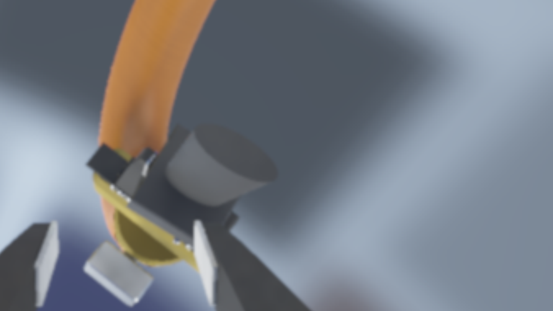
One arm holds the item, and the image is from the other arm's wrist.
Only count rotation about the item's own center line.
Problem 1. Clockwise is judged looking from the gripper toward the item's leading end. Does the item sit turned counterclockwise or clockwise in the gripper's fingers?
clockwise
